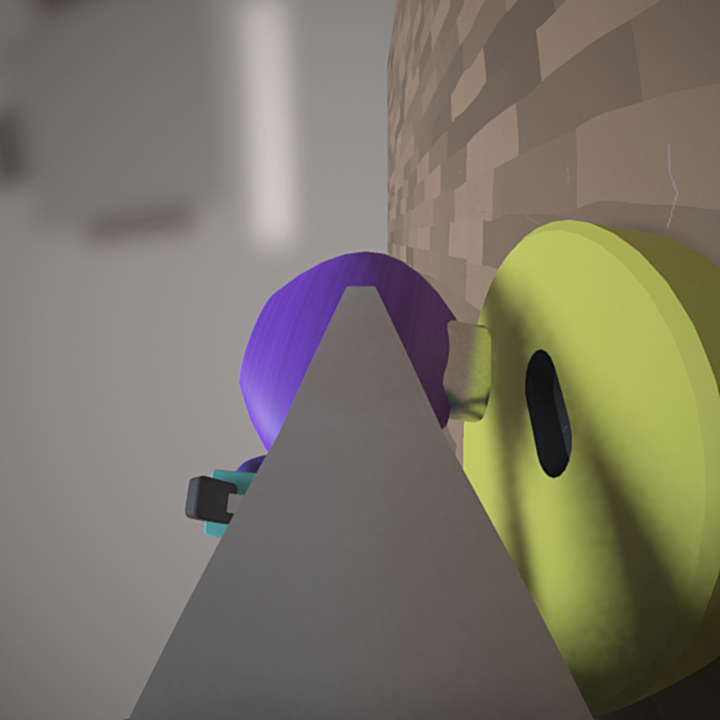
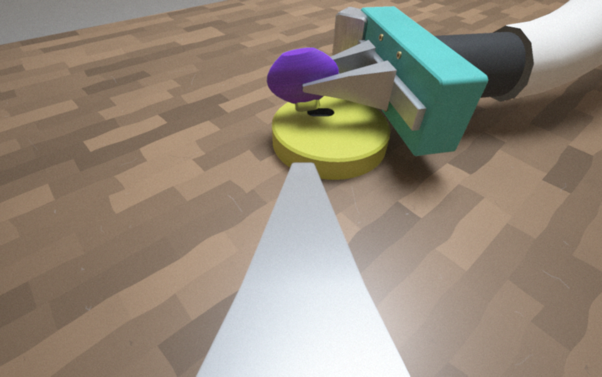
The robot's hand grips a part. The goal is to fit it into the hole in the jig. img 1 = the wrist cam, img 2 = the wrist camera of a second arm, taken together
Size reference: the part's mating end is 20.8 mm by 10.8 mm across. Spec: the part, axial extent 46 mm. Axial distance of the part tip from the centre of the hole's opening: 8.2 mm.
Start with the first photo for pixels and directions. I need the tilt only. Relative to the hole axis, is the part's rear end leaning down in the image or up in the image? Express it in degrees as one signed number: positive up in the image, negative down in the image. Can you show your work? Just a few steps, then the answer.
Tip at (483, 373)
30 mm back along its center line: (334, 349)
If it were straight, that would be at (330, 373)
The difference has a component of 25.6 px up in the image
At about 5.13 px/mm, that's 25.6 / 5.13 = 5.0 mm
Its rear end leans asin(5.0 / 30) = 10° that way, so its tip points down in the image
Answer: 10
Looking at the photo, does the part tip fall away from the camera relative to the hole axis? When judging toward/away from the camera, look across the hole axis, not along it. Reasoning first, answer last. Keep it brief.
The first photo: tip at (483, 373), hole at (546, 412)
The second photo: tip at (307, 107), hole at (320, 112)
Let g be the gap along the axis, d the offset away from the first photo's camera, and s the offset downward in the first photo
s ≈ -7.6 mm
In the first photo it looks 12.0 mm out along the axis: 0.89 g + 0.46 d + 0.03 s = 12.0
In the second photo it looks 3.1 mm out along the axis: 0.85 g - 0.49 d - 0.18 s = 3.1
Solving: g = 8.2 mm, d = 10.7 mm
Answer: yes
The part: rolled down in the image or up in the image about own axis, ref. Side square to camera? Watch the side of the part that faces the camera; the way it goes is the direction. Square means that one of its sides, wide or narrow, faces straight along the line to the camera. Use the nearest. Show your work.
Across its tip, its midline runs from (482, 417) to (484, 334)
Square to the camera, that would run from (475, 421) to (490, 324)
So it's rolled about 33° up in the image
Answer: up
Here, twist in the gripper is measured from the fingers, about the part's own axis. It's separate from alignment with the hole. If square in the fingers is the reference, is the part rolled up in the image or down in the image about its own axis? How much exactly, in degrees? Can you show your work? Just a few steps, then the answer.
Across its tip, its midline runs from (482, 417) to (484, 334)
Square in the fingers, that would run from (484, 413) to (482, 338)
So it's rolled about 9° down in the image
Answer: down, 9 deg
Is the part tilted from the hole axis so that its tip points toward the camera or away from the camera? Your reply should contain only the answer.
toward
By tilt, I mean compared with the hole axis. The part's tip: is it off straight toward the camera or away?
Toward, by 5°.
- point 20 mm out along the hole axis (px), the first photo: (436, 416)
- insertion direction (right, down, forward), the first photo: [1.00, 0.00, 0.00]
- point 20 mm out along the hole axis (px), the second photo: (322, 90)
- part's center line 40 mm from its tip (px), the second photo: (299, 59)
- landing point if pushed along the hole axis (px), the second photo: (307, 116)
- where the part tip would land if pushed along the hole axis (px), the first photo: (521, 372)
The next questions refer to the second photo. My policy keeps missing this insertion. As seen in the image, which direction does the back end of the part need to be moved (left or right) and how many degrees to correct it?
Right, 11 degrees
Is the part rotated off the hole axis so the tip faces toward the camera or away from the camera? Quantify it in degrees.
away, 1 deg
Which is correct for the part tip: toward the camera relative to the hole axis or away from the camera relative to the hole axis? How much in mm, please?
toward, 7.2 mm
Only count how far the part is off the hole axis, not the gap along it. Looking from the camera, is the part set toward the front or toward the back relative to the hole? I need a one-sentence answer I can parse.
It is set toward the front.
